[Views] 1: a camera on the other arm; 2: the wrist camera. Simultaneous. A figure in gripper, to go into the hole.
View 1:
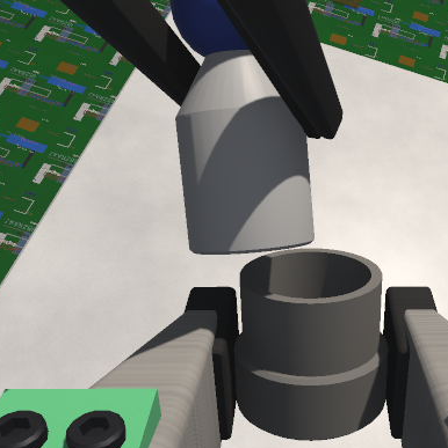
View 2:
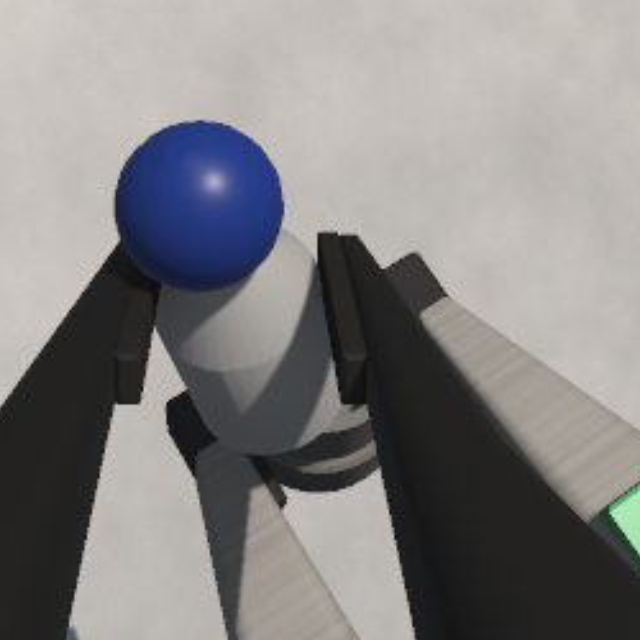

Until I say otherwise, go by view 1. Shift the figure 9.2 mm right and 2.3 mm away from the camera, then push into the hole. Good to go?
No. Tilt the figure's back end 4 degrees right and 15 degrees toward the camera, pivoting on its leading end. Then make that move, and guide it straight in.
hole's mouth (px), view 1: (311, 273)
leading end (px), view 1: (252, 246)
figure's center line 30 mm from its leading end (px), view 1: (234, 47)
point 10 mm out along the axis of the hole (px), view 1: (310, 214)
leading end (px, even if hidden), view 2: (272, 381)
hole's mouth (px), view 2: (319, 343)
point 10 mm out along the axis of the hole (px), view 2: (321, 314)
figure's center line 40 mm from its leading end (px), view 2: (189, 183)
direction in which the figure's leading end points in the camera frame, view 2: [0.23, 0.70, 0.68]
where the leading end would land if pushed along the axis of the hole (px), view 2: (272, 396)
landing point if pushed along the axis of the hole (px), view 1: (254, 279)
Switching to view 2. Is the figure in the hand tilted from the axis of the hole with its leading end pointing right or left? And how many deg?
right, 12 degrees
